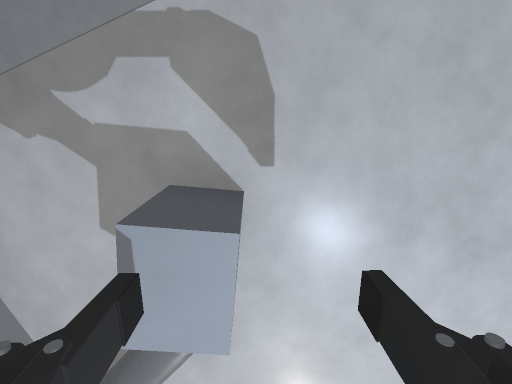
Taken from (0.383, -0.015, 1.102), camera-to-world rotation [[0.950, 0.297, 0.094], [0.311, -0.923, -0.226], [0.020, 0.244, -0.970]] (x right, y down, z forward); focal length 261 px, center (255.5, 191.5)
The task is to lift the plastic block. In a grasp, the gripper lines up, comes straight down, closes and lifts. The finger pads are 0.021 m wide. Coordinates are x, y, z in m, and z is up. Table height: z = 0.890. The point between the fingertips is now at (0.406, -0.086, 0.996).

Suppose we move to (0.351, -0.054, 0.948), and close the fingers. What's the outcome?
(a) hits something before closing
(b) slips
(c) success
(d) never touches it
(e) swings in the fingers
d

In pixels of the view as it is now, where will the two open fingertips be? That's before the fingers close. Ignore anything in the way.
(93, 172) and (265, 172)

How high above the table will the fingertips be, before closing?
0.058 m

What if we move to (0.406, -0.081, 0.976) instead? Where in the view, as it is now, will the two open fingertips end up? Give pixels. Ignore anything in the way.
(158, 262) and (348, 260)

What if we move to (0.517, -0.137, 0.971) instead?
(314, 381) and (470, 378)

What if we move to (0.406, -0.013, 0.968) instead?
(195, 136) and (394, 135)
